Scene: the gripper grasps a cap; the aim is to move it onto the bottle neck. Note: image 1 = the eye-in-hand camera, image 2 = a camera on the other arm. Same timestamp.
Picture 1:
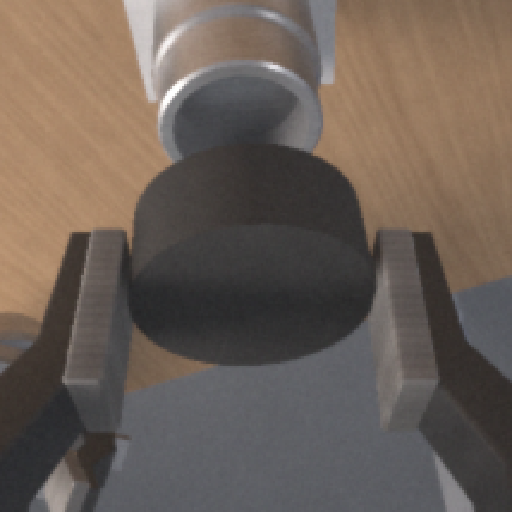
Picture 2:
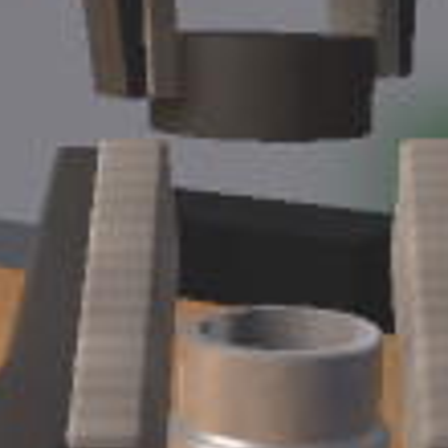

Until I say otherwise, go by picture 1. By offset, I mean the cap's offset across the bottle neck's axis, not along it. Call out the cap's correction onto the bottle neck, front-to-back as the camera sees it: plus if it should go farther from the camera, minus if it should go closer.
+10 mm

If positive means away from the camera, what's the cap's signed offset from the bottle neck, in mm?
-10 mm
